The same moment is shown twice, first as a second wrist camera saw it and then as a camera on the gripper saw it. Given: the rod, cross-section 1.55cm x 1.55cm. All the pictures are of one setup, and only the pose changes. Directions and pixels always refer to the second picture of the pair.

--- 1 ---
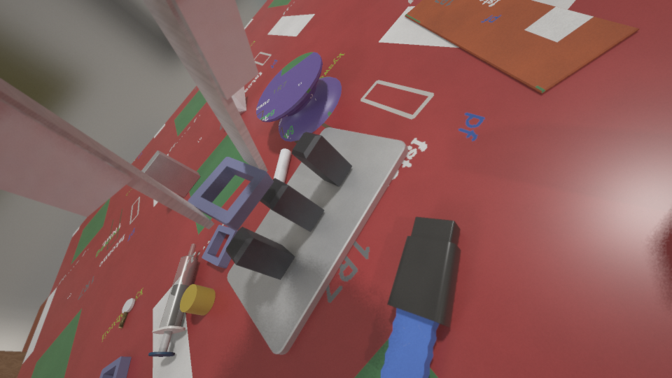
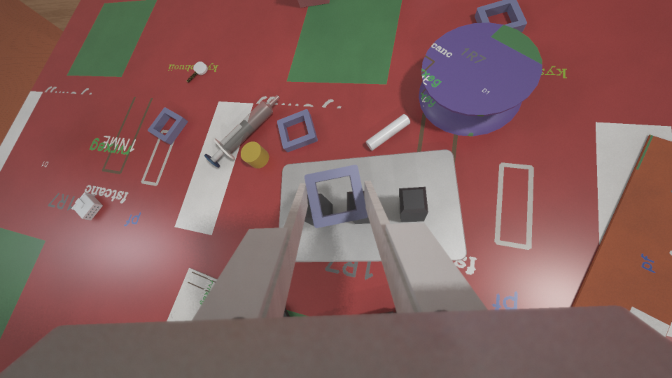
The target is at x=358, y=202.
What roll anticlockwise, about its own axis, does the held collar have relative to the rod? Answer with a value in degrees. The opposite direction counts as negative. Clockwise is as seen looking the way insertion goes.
9

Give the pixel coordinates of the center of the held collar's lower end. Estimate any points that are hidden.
x=336, y=196

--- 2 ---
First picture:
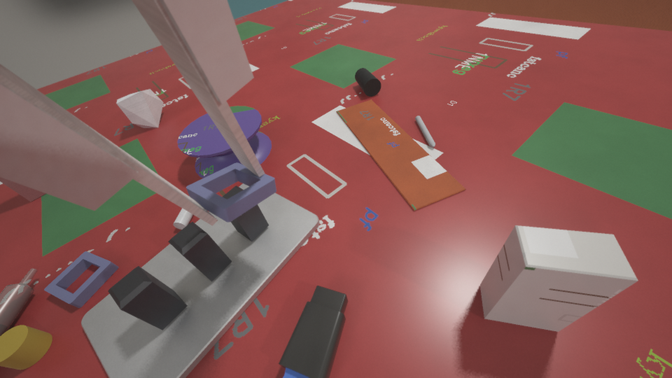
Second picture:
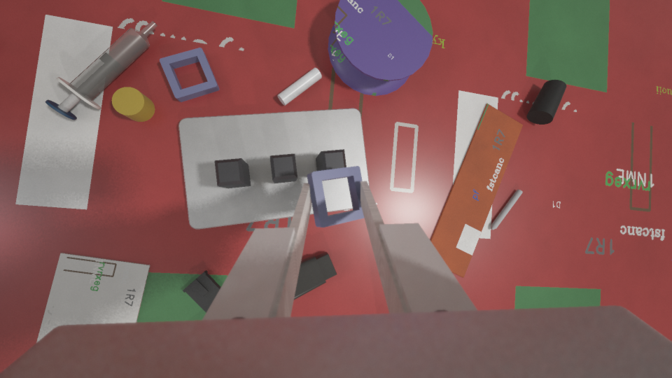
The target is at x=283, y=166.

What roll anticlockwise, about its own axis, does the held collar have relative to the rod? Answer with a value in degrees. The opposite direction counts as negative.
3

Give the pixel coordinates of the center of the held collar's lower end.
x=335, y=196

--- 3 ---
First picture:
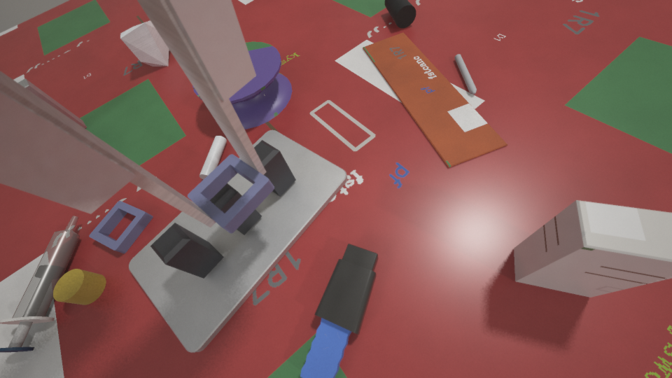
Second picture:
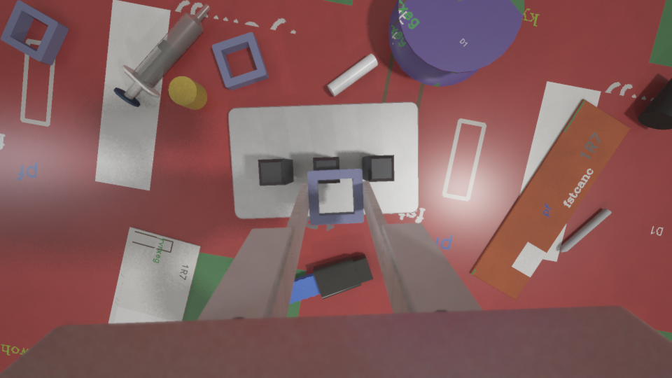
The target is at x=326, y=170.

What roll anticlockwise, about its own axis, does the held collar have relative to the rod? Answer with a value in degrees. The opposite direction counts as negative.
1

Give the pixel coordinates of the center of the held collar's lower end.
x=335, y=195

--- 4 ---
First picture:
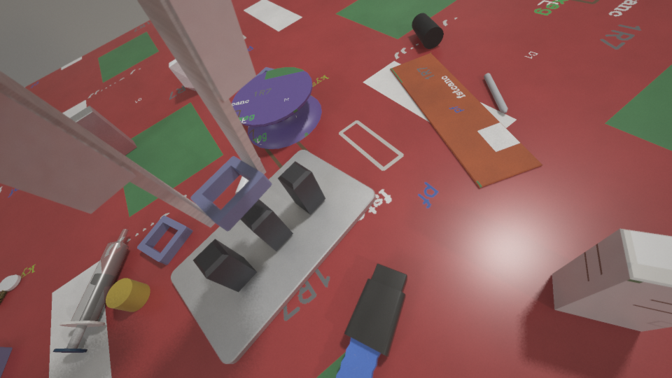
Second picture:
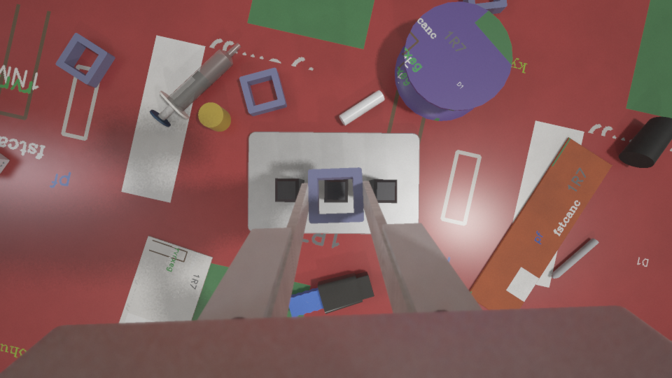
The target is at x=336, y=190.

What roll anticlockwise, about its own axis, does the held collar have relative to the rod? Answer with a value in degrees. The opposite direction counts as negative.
3

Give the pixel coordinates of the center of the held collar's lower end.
x=336, y=196
